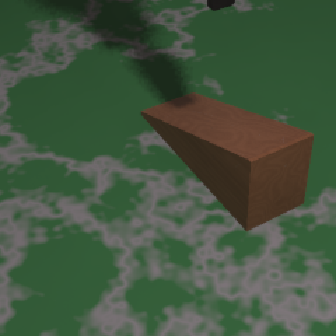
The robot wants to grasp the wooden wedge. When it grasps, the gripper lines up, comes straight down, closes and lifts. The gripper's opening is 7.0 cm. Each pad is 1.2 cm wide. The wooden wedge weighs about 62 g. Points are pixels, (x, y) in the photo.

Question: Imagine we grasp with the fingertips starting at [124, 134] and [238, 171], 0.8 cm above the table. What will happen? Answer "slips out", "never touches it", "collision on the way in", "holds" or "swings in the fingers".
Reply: collision on the way in
